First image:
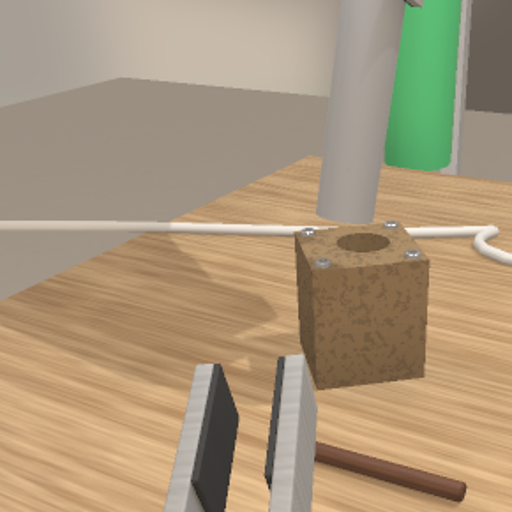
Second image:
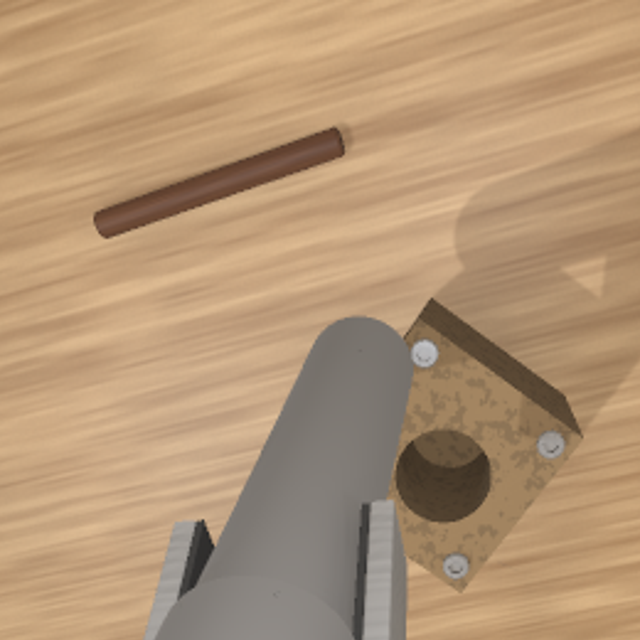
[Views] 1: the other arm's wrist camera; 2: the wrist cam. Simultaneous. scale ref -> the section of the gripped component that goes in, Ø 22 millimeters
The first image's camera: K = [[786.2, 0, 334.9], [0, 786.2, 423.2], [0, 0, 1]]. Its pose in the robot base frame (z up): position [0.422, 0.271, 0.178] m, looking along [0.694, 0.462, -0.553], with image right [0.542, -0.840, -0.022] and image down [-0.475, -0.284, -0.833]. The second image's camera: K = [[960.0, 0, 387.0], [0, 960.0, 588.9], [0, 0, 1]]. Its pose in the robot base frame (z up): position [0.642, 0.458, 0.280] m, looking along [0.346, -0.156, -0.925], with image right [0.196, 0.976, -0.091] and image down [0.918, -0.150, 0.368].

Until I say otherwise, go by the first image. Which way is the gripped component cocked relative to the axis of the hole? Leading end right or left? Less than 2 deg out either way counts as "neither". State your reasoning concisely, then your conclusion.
Leading end at x=344, y=217
50 mm back along its center line: x=363, y=74
If it were straight, that would be at x=342, y=75
The difference has a component of 21.5 px right
At about 2.87 px/mm, that's 21.5 / 2.87 = 7.5 mm
Its tail end leans asin(7.5 / 50) = 9° that way, so its leading end points left
Final answer: left
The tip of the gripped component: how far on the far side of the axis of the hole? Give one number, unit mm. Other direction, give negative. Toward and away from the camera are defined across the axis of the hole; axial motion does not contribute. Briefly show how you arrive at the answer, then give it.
The first image: leading end at x=344, y=217, hole at x=363, y=242
The second image: leading end at x=361, y=368, hole at x=443, y=476
Let g be the gap along the axis, d the offset away from the first image's camera, and s the offset to the right in the first image
s ≈ -7.4 mm
In the first image it looks 9.3 mm out along the axis: 0.94 g + 0.35 d = 9.3
In the second image it looks -20.2 mm across the axis (right is positive): 0.76 d - 0.64 s = -20.2
Solving: g = 22.1 mm, d = -32.8 mm
Final answer: -32.8
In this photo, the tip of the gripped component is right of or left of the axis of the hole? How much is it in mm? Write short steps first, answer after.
Leading end at x=344, y=217, hole at x=363, y=242
Gap along the axis ≈ 22.3 mm
Pushed straight in, it lands at x=345, y=272
Its miss has a component of 18.0 px left
Scale that way ≈ 2.42 px/mm
Offset = 18.0 / 2.42 = 7.4 mm
Final answer: left, 7.4 mm
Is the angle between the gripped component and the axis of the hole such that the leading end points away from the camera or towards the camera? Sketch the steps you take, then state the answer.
If it were straight, the gripped component would be seen about 71° from end-on
It's seen about 79° from end-on
Its tail end leans 79 - 71 = 8° away from the camera, so its leading end points towards the camera
Final answer: towards
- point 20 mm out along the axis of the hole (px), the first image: x=363, y=196
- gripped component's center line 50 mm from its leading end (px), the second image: x=323, y=477
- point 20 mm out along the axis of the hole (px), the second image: x=439, y=500
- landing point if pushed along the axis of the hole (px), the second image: x=372, y=353
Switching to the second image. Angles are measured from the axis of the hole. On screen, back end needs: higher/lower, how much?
Higher, 12°
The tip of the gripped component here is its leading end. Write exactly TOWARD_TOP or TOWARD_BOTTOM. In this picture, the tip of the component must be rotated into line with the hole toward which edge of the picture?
TOWARD_BOTTOM
